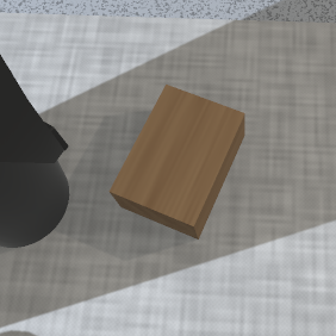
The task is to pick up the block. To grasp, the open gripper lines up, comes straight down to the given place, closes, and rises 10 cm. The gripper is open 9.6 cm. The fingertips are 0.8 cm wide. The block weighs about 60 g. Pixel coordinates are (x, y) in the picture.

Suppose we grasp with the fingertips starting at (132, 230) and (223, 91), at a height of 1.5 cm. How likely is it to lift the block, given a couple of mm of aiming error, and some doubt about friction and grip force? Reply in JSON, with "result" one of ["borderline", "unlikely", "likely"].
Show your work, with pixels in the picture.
Way in: clear.
The fingers overlap it by 1.5 cm from their tips.
Width at the pads: 6.9 cm
Once gripped, the pads press on it about 5° from head-on.
Weight: about 60 g
Center of mass: (182, 161), 0.2 cm horizontally from the middle of where it's gripped
The pads can hold that.
Answer: {"result": "likely"}
